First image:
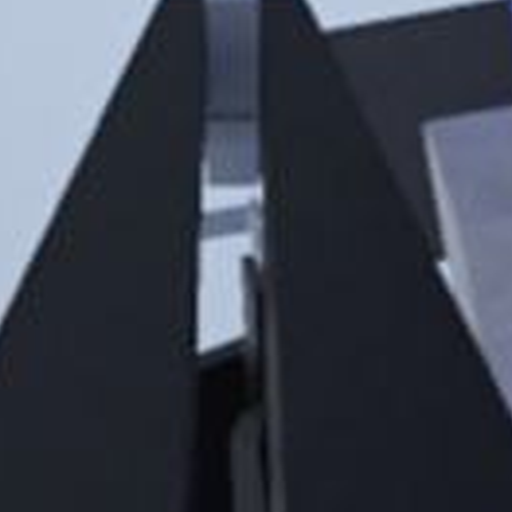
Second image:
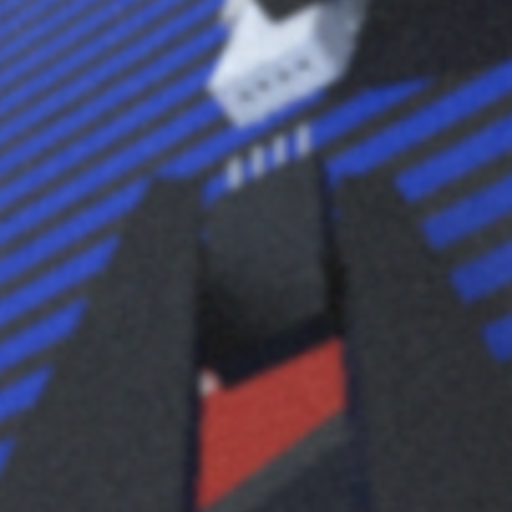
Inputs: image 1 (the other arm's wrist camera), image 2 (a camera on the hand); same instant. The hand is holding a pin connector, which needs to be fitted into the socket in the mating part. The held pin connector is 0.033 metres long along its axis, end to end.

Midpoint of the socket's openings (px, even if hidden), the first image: (232, 156)
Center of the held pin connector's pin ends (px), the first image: (257, 207)
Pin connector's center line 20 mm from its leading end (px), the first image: (266, 379)
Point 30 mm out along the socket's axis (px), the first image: (231, 380)
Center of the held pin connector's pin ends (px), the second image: (270, 146)
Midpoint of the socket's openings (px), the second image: (274, 82)
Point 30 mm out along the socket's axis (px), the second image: (199, 269)
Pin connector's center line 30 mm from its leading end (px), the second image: (273, 331)
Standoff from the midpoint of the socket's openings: 7.1 mm
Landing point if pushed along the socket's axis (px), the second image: (285, 107)
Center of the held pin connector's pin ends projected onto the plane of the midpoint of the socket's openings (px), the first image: (257, 152)

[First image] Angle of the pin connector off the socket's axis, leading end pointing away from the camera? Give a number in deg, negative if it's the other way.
14

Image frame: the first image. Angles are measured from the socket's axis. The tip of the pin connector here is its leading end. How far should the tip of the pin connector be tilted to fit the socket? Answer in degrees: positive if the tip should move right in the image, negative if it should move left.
+4°

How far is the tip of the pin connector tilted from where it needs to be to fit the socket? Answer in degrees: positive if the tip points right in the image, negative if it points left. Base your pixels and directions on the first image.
-4°

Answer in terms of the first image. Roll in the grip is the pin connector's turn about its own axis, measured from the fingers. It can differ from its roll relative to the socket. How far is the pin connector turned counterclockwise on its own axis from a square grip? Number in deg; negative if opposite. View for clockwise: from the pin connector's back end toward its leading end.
28

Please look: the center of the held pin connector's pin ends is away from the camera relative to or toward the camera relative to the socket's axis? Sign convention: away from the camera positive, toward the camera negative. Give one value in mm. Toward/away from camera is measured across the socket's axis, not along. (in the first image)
0.8

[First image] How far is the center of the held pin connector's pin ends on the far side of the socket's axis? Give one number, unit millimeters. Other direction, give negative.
0.8

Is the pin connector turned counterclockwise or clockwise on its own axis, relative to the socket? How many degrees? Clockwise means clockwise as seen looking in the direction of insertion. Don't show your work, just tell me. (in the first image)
Clockwise, 8 degrees

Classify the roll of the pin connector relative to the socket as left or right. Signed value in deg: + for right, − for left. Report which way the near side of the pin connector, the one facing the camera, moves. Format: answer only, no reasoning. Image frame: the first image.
8

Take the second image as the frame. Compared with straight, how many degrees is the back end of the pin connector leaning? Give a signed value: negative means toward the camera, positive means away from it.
-9°

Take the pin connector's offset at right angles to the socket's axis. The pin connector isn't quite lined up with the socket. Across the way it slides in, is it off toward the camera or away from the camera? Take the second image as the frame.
away

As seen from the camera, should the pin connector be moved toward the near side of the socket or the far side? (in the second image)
near
